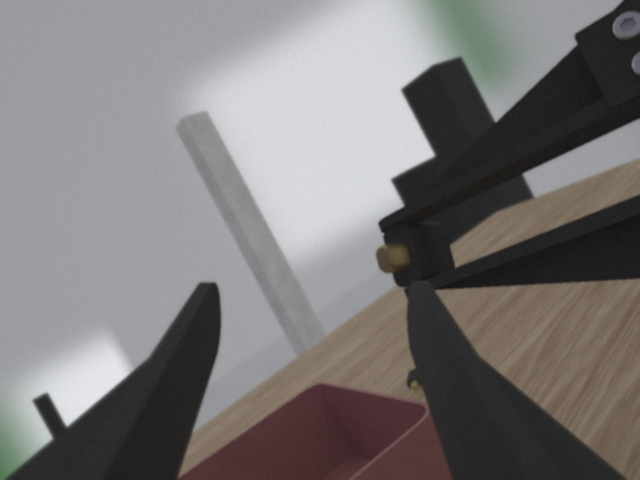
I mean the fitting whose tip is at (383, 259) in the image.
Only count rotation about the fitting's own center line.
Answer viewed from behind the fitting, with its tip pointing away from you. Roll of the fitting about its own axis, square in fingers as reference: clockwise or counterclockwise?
Counterclockwise
